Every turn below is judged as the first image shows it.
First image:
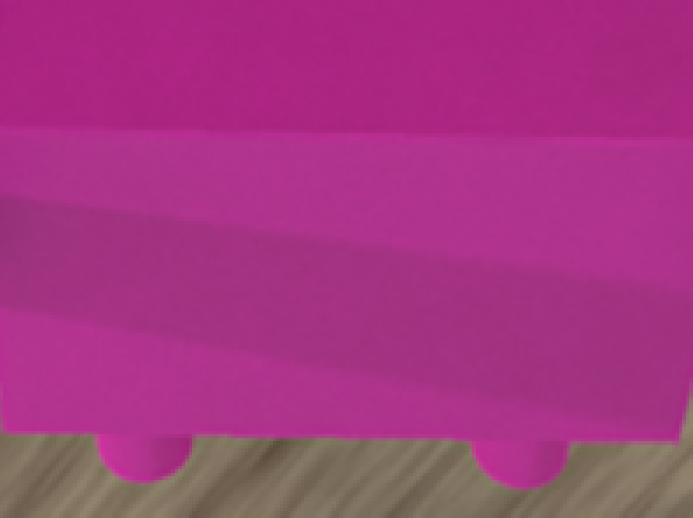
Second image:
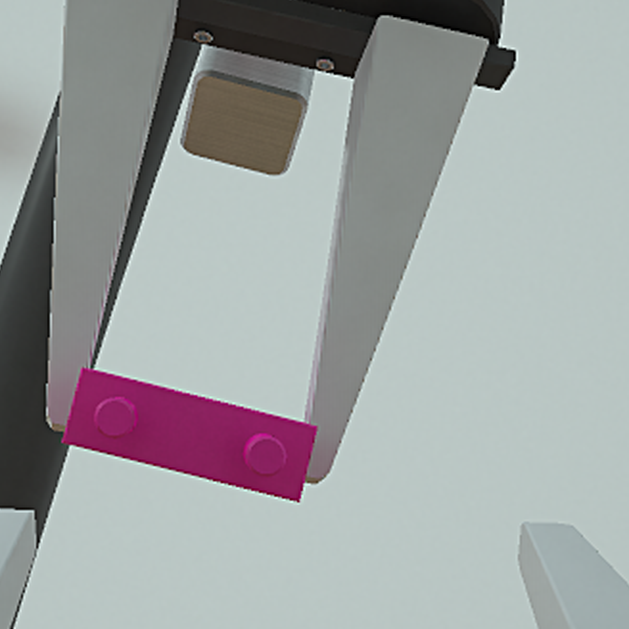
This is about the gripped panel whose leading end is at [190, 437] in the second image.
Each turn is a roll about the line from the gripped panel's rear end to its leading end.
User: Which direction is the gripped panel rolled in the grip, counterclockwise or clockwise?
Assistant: Counterclockwise
